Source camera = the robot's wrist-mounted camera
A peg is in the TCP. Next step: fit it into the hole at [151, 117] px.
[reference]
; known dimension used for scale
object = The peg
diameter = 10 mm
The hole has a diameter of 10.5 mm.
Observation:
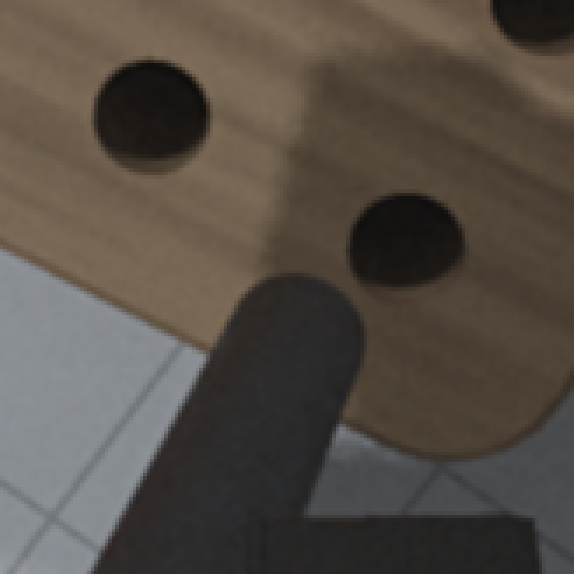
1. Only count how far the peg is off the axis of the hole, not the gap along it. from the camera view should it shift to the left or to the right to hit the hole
to the left
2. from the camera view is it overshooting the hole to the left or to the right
to the right
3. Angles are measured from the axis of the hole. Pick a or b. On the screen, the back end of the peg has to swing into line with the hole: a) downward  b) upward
b
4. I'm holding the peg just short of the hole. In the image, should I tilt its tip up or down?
Down
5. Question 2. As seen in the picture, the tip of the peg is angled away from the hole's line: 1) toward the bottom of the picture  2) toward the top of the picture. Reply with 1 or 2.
2
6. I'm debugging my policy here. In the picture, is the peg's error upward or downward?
Downward
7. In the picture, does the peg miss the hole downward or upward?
It misses downward in the picture.
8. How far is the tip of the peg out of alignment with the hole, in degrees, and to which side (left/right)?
8.3 degrees, right
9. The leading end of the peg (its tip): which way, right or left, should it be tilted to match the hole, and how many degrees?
Left, 8.3°
